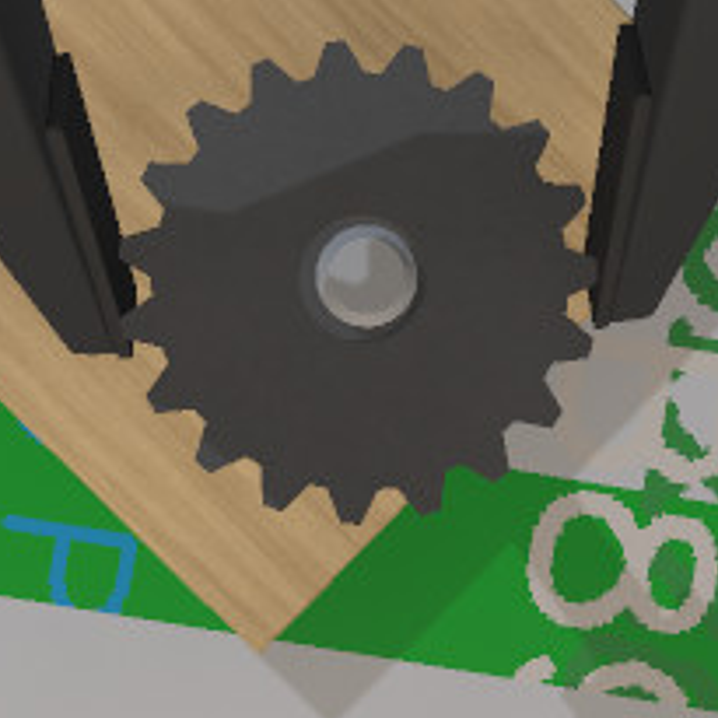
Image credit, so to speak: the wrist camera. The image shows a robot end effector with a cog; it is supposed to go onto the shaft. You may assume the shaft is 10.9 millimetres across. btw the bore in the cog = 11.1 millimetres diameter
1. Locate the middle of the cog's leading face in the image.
(358, 280)

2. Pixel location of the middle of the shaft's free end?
(367, 276)

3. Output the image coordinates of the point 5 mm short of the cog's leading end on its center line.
(361, 279)

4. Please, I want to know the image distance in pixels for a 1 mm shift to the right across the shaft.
9.5

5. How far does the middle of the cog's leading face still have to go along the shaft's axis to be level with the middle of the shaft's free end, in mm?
Unclear from nearly end-on: about 13 to 30 mm. A look from the side would help.

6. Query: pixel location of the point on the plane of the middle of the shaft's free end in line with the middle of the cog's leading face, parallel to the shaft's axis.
(357, 276)

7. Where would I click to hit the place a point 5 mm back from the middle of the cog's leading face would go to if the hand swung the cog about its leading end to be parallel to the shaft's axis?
(358, 281)

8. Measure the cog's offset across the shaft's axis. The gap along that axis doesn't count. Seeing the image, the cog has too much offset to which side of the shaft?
The left

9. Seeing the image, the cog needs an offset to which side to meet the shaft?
The right

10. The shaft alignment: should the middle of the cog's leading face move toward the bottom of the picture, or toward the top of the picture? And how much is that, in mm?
0 mm

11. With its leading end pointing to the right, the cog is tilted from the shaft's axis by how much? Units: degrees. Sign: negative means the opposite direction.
-3
